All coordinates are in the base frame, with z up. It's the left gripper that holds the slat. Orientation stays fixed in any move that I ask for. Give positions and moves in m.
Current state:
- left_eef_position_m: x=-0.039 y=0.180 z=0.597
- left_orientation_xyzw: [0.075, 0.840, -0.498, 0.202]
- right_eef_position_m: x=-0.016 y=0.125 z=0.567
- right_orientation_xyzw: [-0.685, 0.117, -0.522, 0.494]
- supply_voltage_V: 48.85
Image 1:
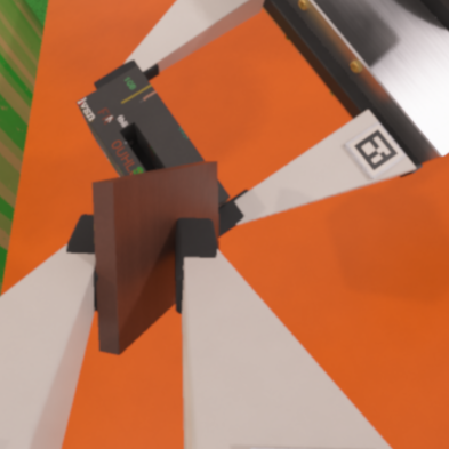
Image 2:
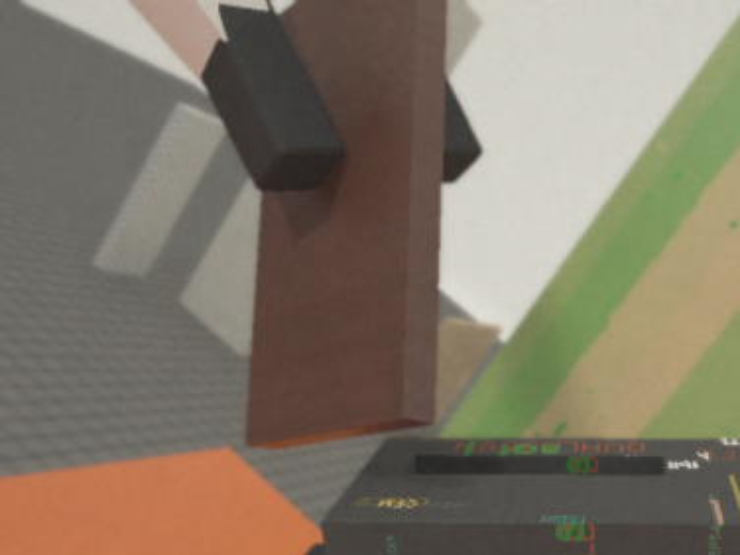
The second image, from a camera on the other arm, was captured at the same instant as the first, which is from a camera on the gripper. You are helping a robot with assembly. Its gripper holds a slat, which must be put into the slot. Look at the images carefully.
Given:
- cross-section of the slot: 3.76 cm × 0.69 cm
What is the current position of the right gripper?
x=-0.016 y=0.125 z=0.567

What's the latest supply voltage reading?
48.85 V
